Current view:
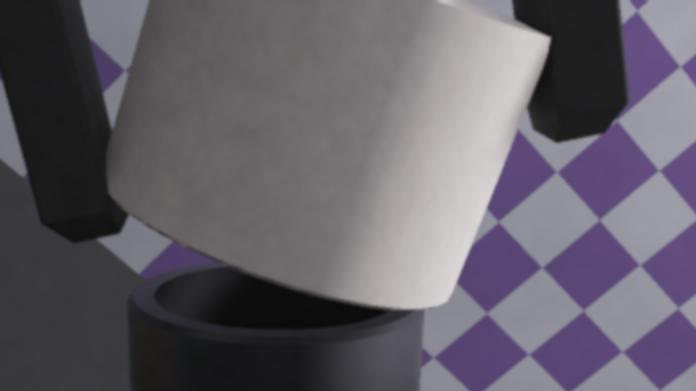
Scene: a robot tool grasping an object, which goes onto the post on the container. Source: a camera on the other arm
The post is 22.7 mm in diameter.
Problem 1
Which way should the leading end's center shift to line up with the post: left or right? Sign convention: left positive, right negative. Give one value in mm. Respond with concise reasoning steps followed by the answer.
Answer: Leading end at (277, 233), post at (276, 294)
Gap along the axis ≈ 5.3 mm
Pushed straight on, it lands at (276, 303)
Its miss has a component of 0.2 px right
Scale that way ≈ 13.28 px/mm
Offset = 0.2 / 13.28 = 0.0 mm
Answer: 0.0

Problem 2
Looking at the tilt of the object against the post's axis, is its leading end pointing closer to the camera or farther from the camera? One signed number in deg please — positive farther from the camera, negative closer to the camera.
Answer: 1

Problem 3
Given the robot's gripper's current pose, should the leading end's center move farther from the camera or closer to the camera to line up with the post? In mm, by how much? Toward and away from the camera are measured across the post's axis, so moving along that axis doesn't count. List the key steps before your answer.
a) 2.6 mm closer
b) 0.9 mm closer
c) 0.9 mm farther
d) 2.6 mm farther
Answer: Leading end at (277, 233), post at (276, 294)
Gap along the axis ≈ 5.3 mm
Pushed straight on, it lands at (276, 303)
Its miss has a component of 9.3 px closer to the camera
Scale that way ≈ 3.6 px/mm
Offset = 9.3 / 3.6 = 2.6 mm
Answer: d

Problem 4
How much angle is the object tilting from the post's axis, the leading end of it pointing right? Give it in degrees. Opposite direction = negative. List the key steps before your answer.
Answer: Leading end at (277, 233)
10 mm back along its center line: (322, 100)
If it were straight, that would be at (279, 91)
The difference has a component of 43.6 px right
At about 14.31 px/mm, that's 43.6 / 14.31 = 3.0 mm
Its back end leans asin(3.0 / 10) = 17° that way, so its leading end points left
Answer: -17

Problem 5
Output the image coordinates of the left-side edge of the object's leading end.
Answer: (100, 174)

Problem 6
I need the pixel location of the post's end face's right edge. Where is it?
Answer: (418, 296)

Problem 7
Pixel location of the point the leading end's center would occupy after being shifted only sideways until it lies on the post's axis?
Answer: (277, 225)
